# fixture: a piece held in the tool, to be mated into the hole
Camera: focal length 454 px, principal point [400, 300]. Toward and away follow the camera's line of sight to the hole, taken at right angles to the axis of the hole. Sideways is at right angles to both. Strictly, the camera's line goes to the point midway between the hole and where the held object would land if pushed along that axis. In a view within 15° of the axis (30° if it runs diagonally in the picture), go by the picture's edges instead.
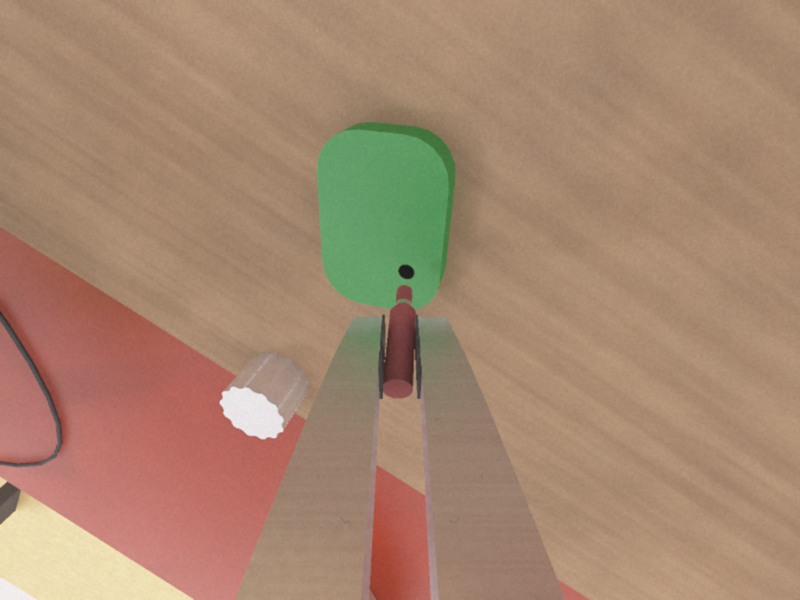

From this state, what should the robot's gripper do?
Swing the piece's back end 15° left and 3° towards the camera, pivoting on its tip. Shift the piece 1.9 mm left. Then push it straight in.
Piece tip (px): [404, 290]
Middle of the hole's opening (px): [406, 271]
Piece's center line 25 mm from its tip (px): [398, 370]
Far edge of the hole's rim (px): [402, 278]
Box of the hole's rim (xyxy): [398, 264, 414, 279]
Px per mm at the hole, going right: 3.9
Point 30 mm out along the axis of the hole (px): [368, 339]
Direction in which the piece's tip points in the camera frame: [0.05, -0.66, 0.75]
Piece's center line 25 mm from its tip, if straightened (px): [371, 353]
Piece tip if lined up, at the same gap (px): [397, 287]
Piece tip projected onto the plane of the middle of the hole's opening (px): [413, 274]
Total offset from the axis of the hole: 1.9 mm
